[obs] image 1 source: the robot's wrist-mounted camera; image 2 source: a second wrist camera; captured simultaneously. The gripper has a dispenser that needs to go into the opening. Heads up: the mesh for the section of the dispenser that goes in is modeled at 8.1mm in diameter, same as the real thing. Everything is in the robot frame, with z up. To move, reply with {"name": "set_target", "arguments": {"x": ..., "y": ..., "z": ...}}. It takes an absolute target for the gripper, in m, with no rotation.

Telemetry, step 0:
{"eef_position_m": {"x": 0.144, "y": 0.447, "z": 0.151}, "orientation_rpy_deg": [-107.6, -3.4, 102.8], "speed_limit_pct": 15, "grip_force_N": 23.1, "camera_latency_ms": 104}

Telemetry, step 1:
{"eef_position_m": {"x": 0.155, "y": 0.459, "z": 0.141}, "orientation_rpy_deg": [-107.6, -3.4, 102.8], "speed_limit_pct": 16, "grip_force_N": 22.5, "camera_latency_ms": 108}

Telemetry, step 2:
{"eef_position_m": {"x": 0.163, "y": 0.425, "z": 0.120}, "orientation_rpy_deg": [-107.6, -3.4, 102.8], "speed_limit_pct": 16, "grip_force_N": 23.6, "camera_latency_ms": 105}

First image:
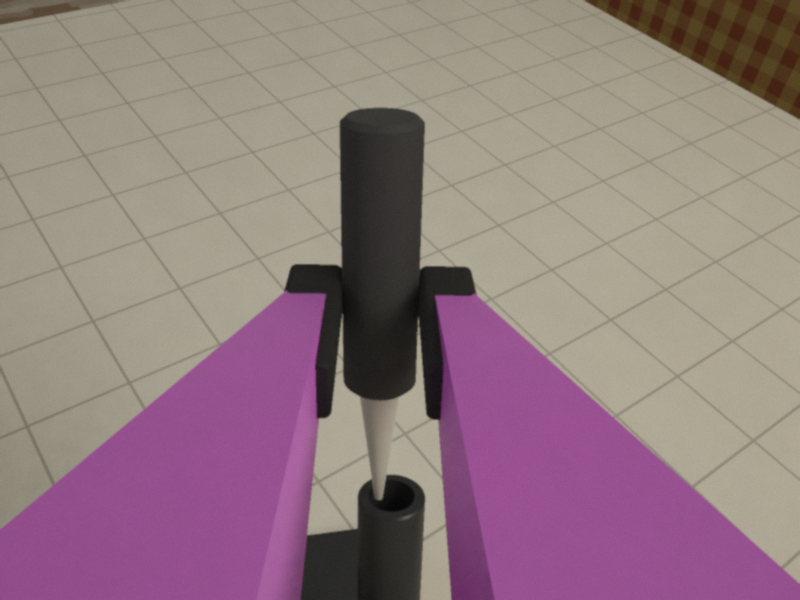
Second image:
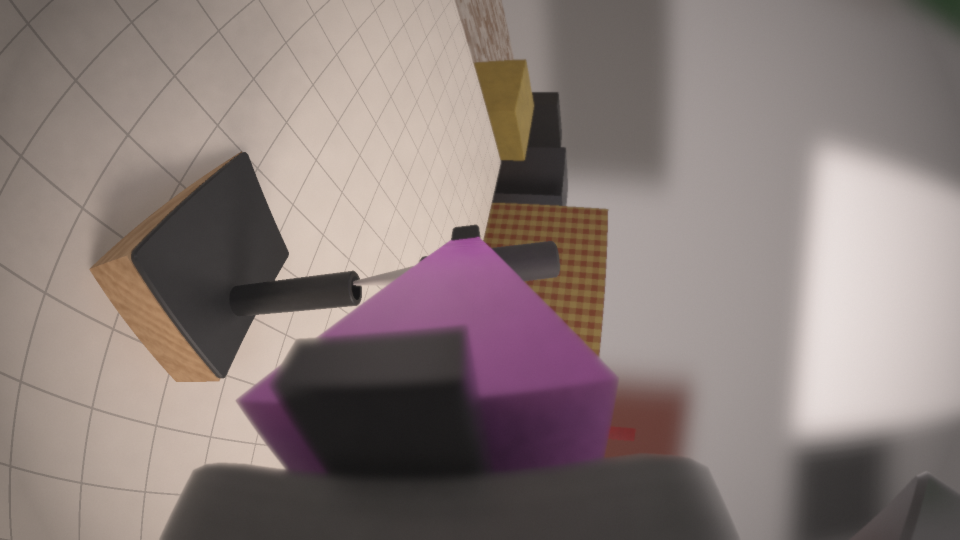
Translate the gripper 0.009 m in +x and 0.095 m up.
{"name": "set_target", "arguments": {"x": 0.172, "y": 0.425, "z": 0.215}}
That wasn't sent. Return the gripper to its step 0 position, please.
{"name": "set_target", "arguments": {"x": 0.144, "y": 0.447, "z": 0.151}}
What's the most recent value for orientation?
[-107.6, -3.4, 102.8]
